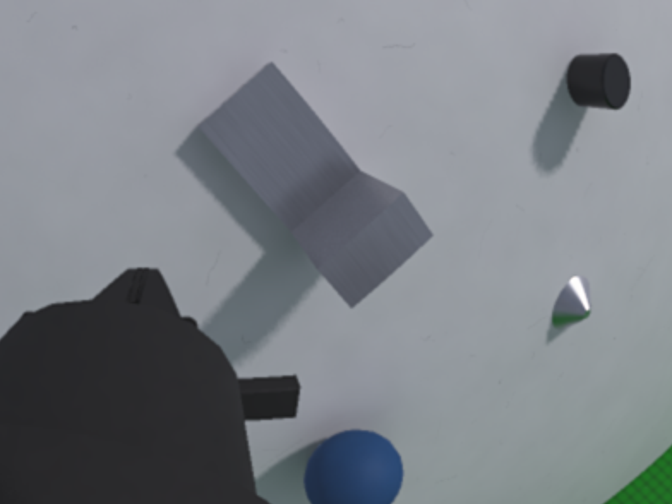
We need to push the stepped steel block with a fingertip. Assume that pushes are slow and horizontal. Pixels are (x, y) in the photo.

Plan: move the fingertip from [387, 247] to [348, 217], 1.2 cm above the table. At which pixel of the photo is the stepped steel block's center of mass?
[329, 202]

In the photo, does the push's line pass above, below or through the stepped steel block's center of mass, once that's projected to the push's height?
Through it

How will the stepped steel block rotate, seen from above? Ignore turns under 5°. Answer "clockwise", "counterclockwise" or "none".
none
